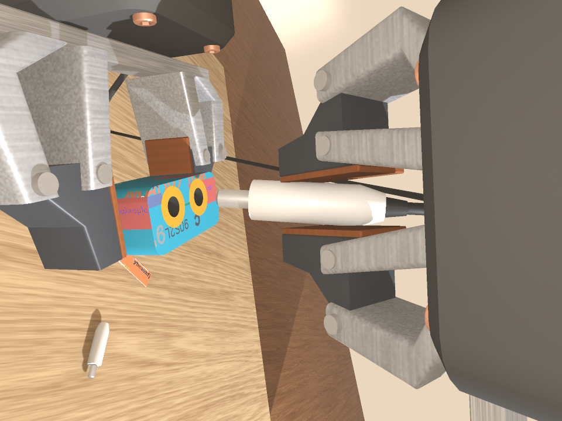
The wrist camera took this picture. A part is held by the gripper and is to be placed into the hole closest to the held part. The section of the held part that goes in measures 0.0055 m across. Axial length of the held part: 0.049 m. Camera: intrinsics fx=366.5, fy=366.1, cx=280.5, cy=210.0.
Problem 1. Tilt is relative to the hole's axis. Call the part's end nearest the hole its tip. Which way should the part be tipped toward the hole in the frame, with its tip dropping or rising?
dropping

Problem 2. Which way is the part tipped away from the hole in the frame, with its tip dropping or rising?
rising

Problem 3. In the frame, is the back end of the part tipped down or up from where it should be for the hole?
down

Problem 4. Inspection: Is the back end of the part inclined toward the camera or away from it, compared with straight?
The back end is inclined 6° away from the camera.

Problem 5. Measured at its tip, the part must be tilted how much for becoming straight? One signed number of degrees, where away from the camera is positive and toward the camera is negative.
+6°

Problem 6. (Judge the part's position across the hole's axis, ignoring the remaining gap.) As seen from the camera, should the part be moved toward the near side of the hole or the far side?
far

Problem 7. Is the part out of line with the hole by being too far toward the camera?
Yes
